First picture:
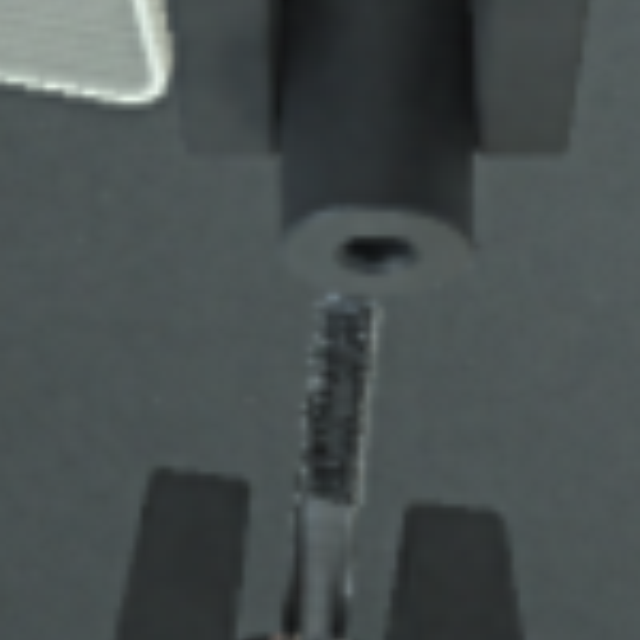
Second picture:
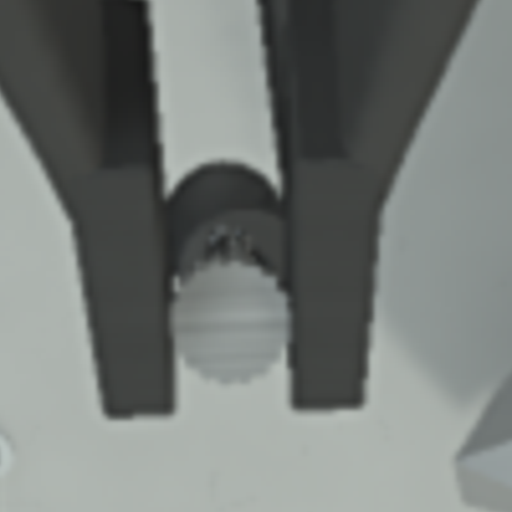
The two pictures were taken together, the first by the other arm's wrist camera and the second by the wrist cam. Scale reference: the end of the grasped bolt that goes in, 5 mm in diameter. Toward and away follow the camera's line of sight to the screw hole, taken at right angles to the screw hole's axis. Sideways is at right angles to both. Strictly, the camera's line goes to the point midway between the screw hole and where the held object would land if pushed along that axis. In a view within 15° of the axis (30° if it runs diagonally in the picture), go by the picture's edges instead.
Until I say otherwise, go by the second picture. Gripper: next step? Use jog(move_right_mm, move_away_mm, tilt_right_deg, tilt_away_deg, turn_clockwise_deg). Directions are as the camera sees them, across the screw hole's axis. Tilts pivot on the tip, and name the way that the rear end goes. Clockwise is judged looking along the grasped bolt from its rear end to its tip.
jog(0.6, 5.8, 5, 4, 0)
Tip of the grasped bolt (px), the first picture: [348, 308]
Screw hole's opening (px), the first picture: [376, 255]
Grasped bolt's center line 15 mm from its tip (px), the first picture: [328, 488]
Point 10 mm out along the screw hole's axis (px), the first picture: [376, 372]
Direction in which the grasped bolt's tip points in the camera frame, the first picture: [0.09, -0.94, 0.32]
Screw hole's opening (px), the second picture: [245, 274]
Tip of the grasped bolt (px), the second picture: [227, 247]
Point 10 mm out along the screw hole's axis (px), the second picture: [256, 299]
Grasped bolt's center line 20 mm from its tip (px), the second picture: [229, 291]
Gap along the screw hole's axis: 0.72 cm
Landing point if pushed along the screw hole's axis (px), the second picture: [220, 230]
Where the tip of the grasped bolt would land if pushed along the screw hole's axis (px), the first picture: [349, 223]
